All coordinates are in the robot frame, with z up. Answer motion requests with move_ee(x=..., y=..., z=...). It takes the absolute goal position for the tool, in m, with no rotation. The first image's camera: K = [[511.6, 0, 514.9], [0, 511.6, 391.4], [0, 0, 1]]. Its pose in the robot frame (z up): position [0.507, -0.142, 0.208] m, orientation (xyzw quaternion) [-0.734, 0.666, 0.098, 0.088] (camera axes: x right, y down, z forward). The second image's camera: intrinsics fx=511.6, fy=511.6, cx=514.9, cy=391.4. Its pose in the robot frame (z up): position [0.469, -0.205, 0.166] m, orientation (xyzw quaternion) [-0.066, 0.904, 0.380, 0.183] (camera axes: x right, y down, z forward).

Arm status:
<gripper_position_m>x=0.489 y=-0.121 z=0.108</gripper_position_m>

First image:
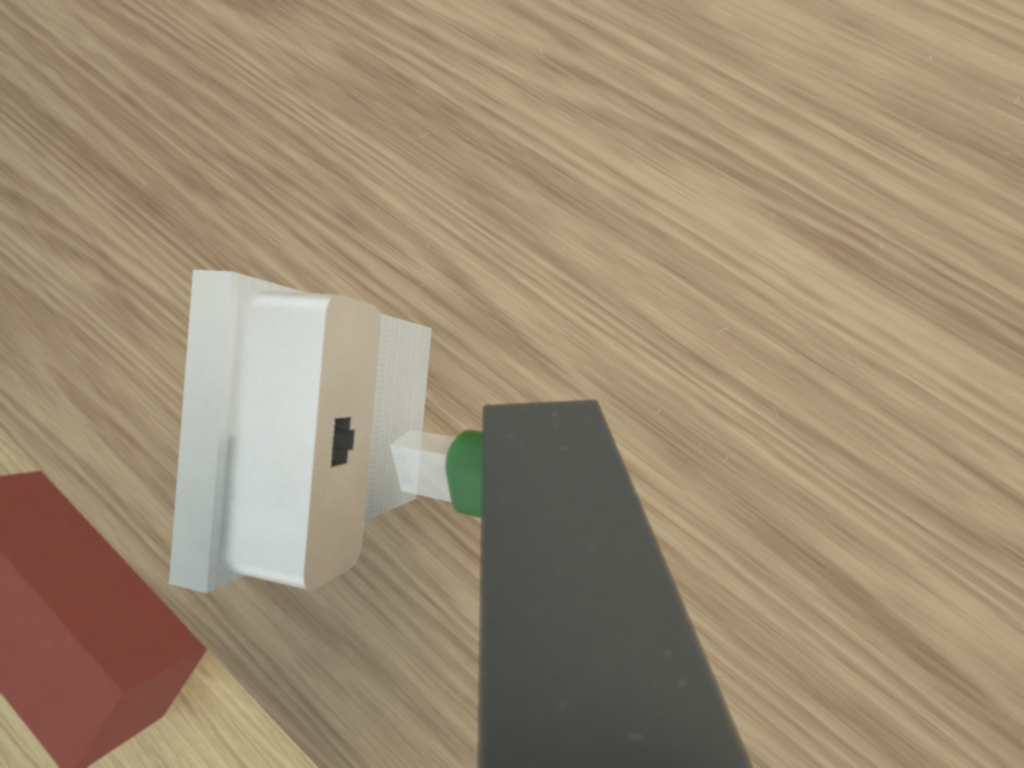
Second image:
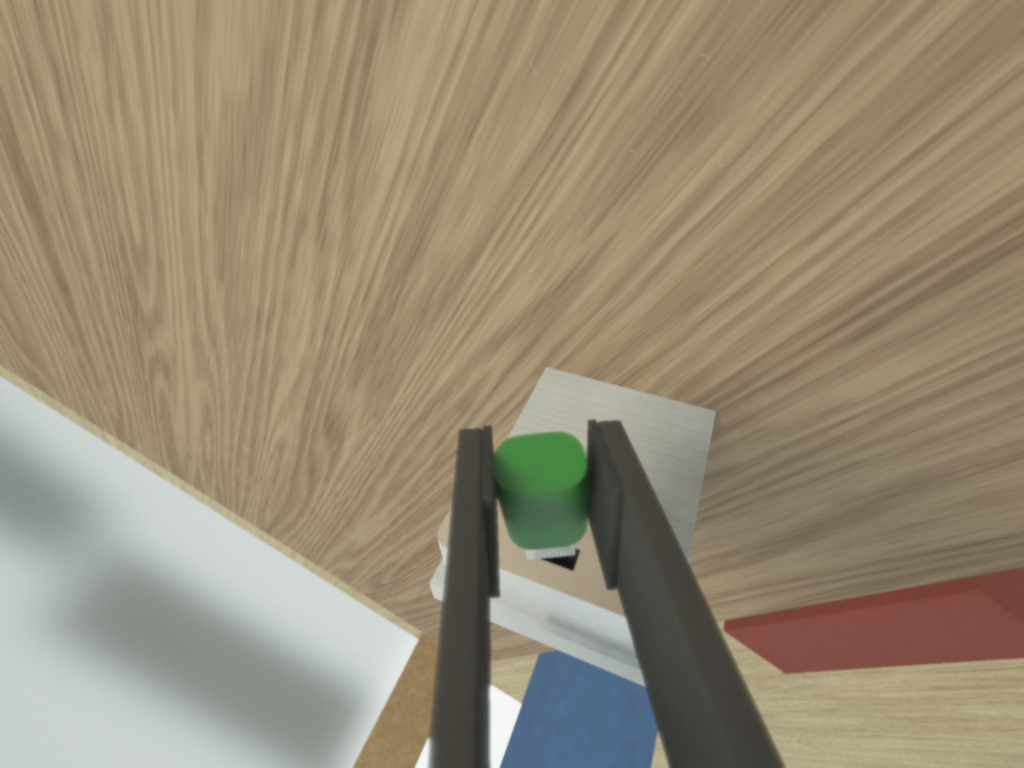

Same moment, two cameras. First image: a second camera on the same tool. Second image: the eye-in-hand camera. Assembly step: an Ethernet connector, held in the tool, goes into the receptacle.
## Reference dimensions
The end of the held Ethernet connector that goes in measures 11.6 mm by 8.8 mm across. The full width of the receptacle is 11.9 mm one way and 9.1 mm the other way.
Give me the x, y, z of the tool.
x=0.489 y=-0.121 z=0.108
